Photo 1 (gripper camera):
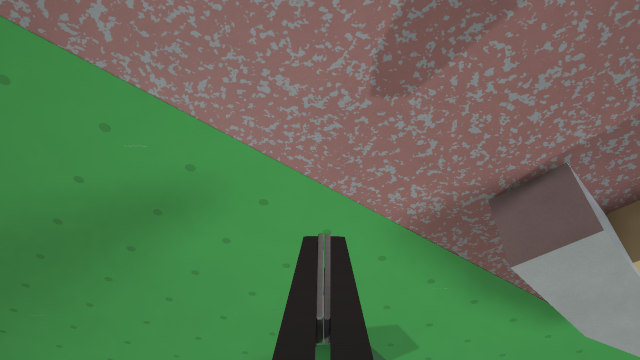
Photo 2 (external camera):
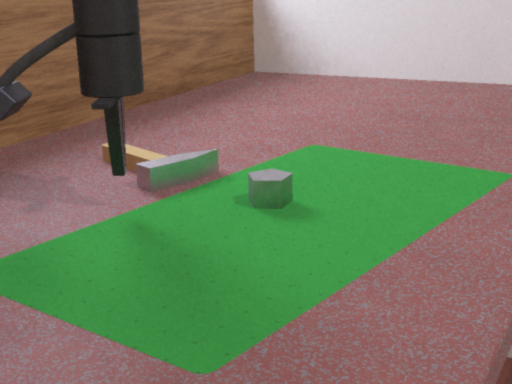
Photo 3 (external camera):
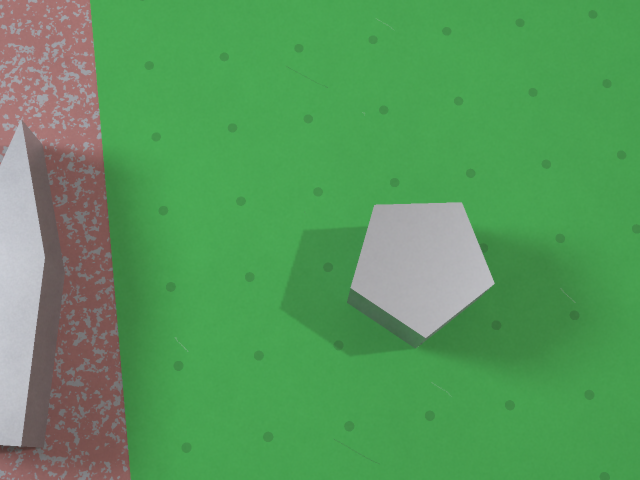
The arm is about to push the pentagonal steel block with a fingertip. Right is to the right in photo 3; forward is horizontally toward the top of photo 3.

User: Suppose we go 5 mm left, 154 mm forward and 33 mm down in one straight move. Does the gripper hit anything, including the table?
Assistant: No
